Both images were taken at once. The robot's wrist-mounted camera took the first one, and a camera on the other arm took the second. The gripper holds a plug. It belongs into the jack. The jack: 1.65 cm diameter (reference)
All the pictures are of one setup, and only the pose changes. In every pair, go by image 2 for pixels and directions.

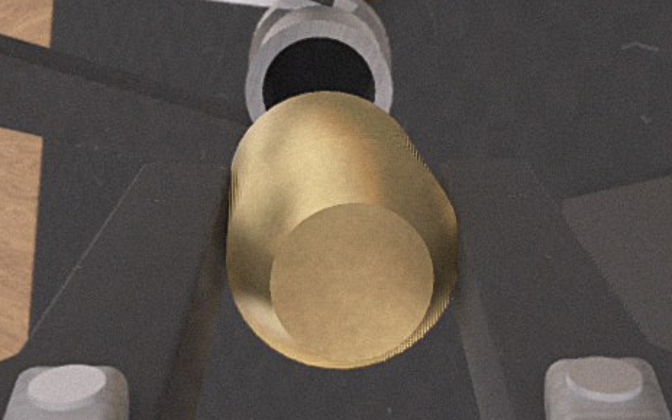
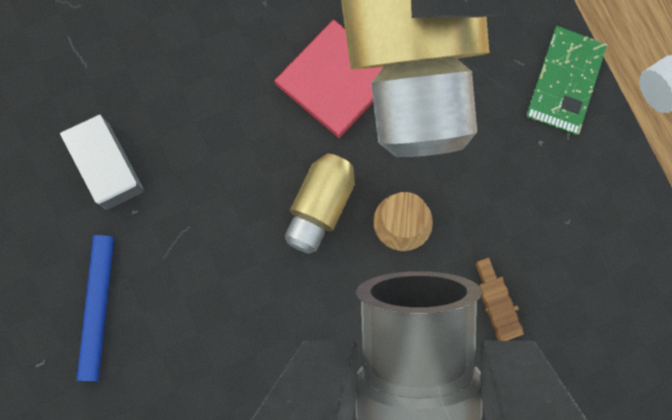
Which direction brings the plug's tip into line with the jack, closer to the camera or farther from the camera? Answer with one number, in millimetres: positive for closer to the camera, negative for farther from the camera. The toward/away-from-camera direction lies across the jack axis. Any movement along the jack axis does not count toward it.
0.6
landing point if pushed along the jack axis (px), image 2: x=428, y=289

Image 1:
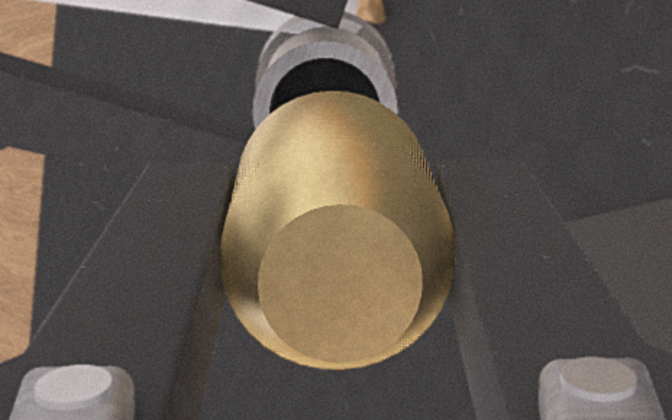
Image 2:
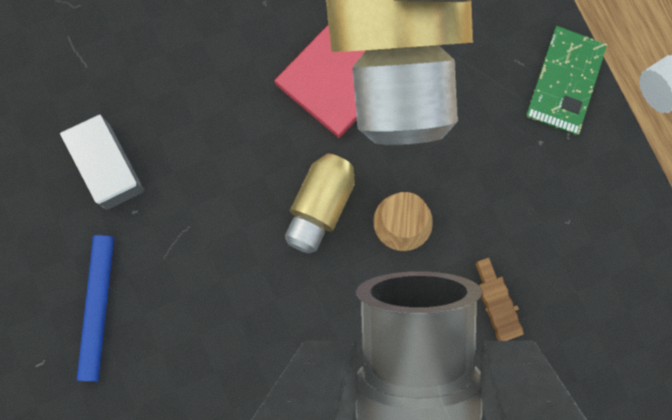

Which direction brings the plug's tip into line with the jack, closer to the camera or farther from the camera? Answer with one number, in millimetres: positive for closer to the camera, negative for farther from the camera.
0.4
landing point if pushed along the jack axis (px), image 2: x=409, y=290

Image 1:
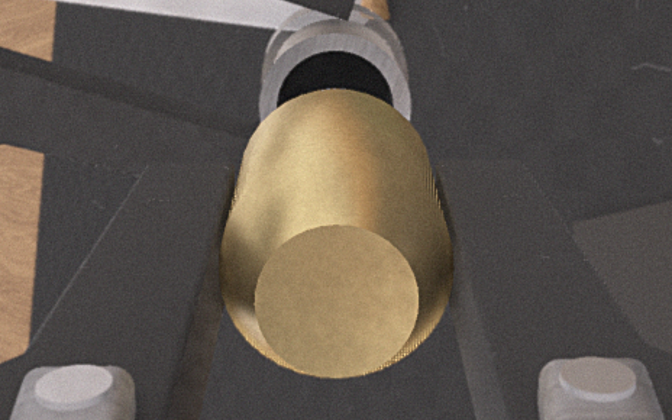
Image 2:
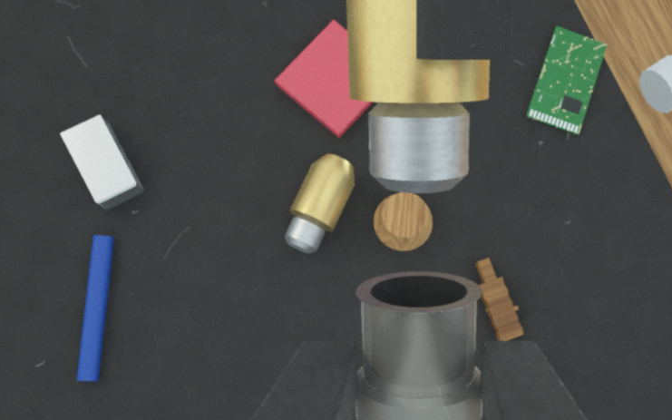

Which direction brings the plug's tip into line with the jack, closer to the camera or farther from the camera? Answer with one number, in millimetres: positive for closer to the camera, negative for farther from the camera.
0.0
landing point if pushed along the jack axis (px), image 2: x=418, y=290

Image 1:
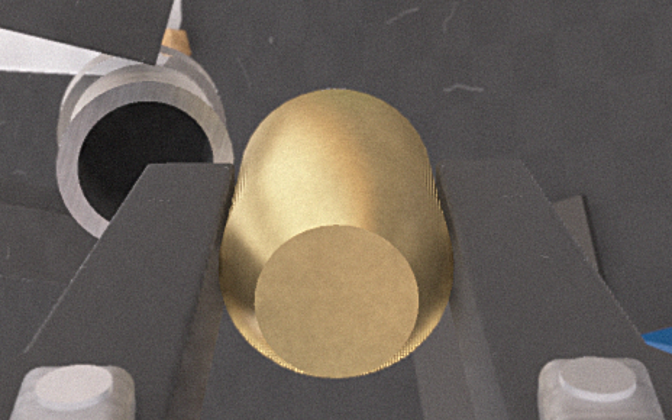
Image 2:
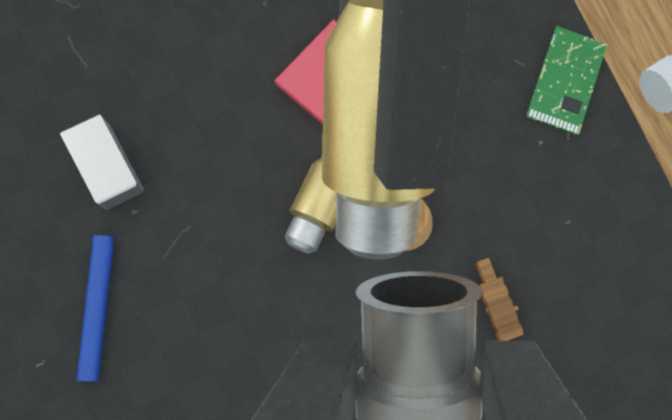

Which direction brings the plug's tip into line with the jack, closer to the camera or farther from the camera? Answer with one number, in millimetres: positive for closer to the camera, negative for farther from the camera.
21.9
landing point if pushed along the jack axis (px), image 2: x=375, y=254

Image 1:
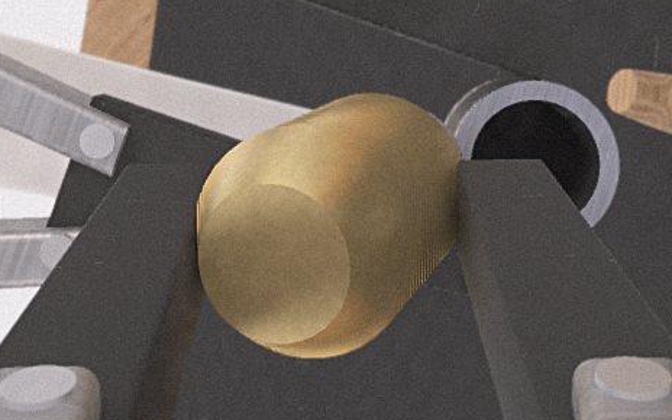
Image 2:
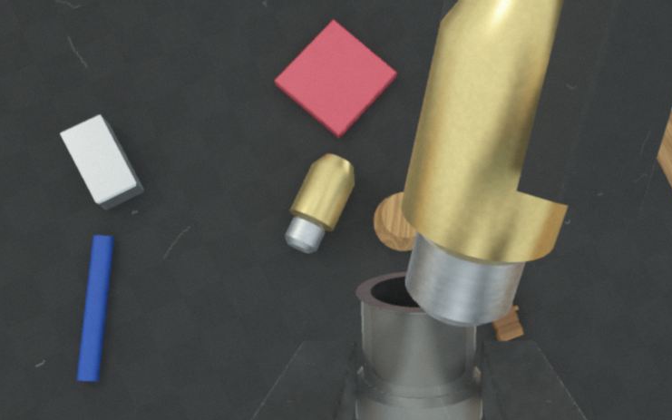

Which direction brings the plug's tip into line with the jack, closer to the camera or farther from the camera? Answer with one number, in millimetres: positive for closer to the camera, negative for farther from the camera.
-15.5
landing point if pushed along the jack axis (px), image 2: x=454, y=325
